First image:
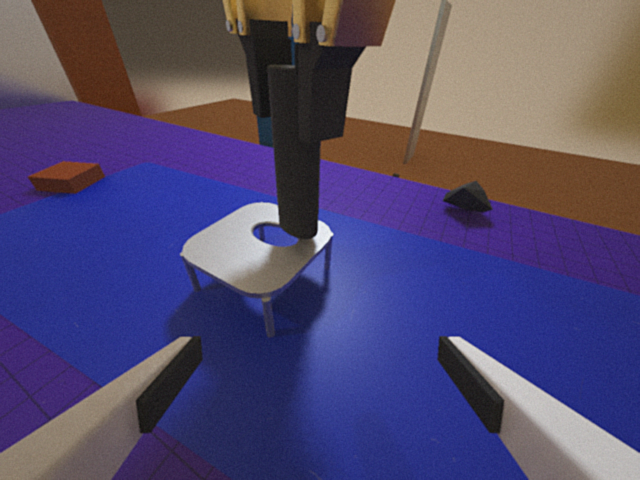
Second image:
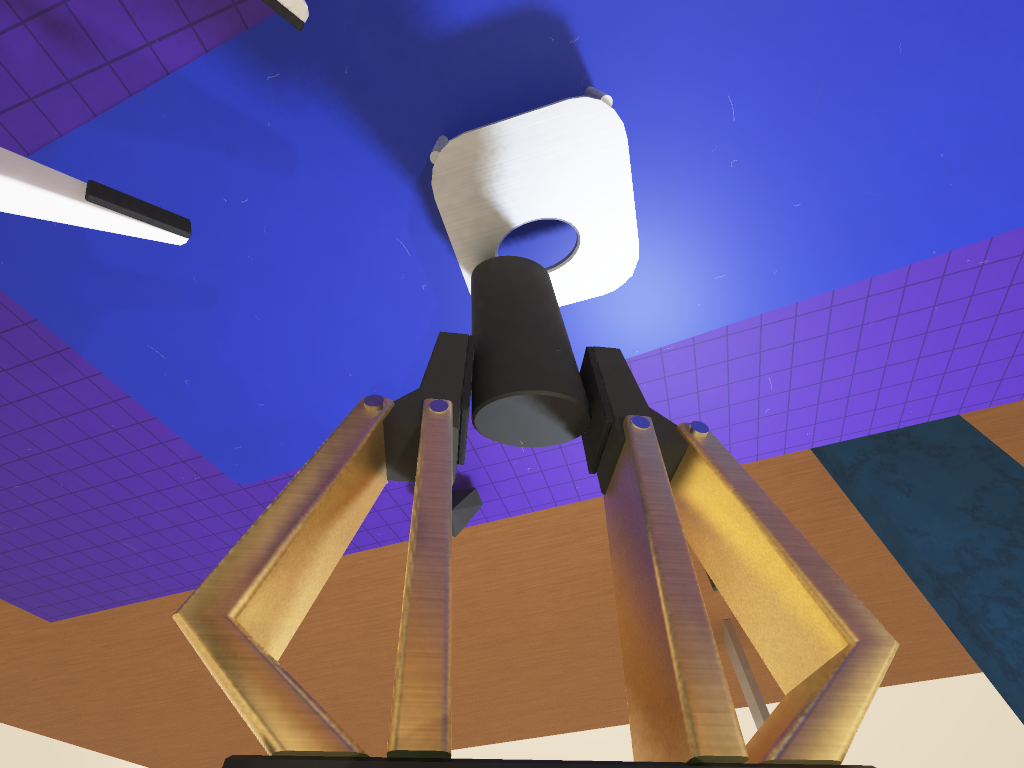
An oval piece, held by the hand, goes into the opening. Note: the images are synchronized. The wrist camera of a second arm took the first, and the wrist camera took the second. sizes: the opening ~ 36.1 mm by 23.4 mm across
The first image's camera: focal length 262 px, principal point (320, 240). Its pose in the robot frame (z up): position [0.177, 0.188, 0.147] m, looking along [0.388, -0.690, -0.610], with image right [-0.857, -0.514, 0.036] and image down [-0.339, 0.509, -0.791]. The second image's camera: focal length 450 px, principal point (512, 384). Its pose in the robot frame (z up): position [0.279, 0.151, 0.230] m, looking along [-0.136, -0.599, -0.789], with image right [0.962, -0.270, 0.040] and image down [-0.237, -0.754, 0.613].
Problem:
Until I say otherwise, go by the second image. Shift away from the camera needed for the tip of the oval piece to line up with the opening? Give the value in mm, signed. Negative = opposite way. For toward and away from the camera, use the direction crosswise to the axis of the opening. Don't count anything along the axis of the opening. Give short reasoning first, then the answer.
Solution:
The second image: tip at (510, 279), opening at (537, 248)
The first image: tip at (298, 226), opening at (274, 233)
Let g be the gap along the axis, d the offset away from the second image's camera, and s the offset to the right in the second image
s ≈ -13.6 mm
In the second image it looks 9.8 mm out along the axis: 0.37 g + 0.93 d + 0.08 s = 9.8
In the first image it looks 3.0 mm out along the axis: 0.81 g + 0.39 d + 0.44 s = 3.0
Solving: g = 6.7 mm, d = 9.0 mm
Answer: -9.0
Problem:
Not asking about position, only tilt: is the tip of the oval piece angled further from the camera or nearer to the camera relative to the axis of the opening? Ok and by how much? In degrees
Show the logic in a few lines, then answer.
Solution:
If it were straight, the oval piece would be seen about 25° from end-on
It's seen about 26° from end-on
Its tail end leans 26 - 25 = 1° further from the camera, so its tip points nearer to the camera
Answer: Nearer, 1°
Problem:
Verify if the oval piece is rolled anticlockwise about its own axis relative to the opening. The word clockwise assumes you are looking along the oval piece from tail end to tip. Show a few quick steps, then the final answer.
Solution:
Across its tip, its midline runs from (473, 276) to (547, 282)
Matched to the opening, that would run from (475, 289) to (547, 268)
So it's rolled about 23° clockwise
Answer: No
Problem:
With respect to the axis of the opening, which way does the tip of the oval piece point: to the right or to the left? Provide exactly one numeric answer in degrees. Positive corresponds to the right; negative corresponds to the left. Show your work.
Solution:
Tip at (510, 279)
50 mm back along its center line: (520, 342)
If it were straight, that would be at (516, 339)
The difference has a component of 4.0 px to the right
At about 2.82 px/mm, that's 4.0 / 2.82 = 1.4 mm
Its tail end leans asin(1.4 / 50) = 2° that way, so its tip points to the left
Answer: -2
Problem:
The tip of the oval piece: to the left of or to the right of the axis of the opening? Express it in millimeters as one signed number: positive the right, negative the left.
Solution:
-13.6
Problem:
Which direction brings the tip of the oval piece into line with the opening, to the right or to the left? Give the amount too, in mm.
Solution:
Right, 13.6 mm
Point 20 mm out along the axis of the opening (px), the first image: (272, 208)
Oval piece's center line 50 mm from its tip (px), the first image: (296, 152)
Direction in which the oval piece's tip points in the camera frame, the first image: [-0.03, 0.81, 0.58]
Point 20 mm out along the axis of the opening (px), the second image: (541, 267)
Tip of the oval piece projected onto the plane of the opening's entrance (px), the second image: (510, 272)
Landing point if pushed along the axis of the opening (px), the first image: (298, 234)
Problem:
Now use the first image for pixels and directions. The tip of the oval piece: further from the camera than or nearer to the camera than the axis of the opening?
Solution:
Nearer
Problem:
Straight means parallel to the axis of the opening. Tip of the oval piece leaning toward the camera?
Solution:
Yes
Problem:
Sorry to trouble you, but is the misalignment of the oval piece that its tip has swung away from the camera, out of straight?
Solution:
No
